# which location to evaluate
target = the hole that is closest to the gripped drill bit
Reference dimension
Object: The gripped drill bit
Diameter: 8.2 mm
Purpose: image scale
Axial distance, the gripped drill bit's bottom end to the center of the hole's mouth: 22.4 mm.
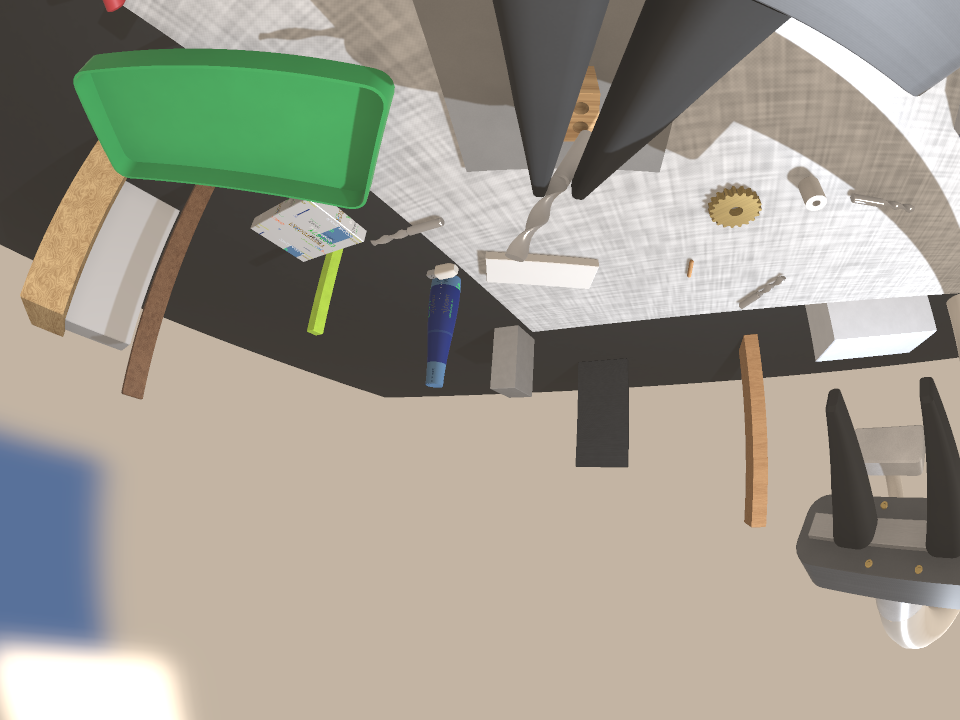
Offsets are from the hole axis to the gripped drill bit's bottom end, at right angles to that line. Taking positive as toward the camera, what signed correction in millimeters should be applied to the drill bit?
+1.2 mm

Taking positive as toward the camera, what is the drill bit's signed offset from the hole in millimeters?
-1.2 mm

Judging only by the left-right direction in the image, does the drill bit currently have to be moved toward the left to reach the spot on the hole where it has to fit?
Yes

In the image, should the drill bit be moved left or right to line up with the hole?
Left

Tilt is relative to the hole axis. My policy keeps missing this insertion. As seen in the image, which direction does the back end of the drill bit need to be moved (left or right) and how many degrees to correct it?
Right, 23 degrees
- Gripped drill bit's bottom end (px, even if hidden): (587,135)
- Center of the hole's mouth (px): (580,108)
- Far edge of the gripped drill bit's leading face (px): (588,141)
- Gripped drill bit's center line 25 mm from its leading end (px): (570,165)
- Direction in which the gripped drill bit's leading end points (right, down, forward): [0.48, -0.85, 0.23]
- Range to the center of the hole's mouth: 22.1 cm
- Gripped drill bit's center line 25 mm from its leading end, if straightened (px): (592,170)
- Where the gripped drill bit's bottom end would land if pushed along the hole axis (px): (584,109)
